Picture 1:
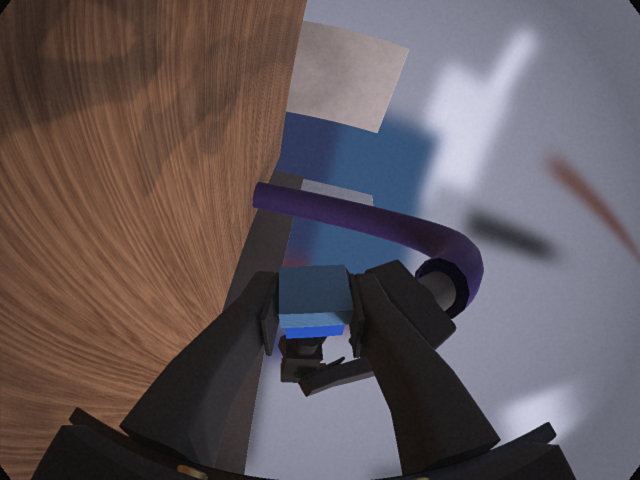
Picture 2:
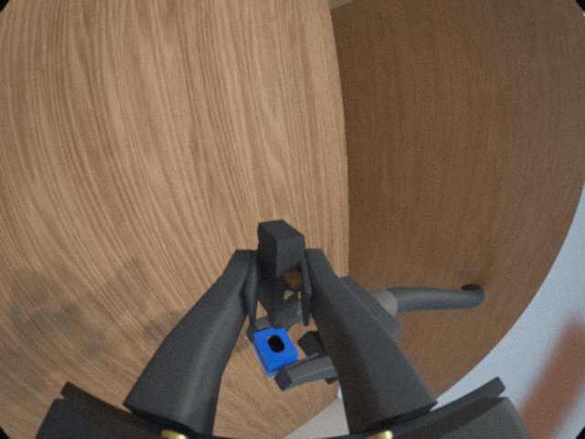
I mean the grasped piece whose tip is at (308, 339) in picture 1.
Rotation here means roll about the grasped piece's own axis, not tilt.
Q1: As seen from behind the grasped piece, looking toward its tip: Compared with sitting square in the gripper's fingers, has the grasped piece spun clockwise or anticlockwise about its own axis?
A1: anticlockwise
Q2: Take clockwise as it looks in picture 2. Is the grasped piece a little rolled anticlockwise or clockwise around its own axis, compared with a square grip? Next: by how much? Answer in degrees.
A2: 27° anticlockwise
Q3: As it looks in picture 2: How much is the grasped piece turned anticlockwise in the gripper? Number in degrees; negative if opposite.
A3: 27
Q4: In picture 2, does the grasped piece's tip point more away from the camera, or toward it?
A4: away
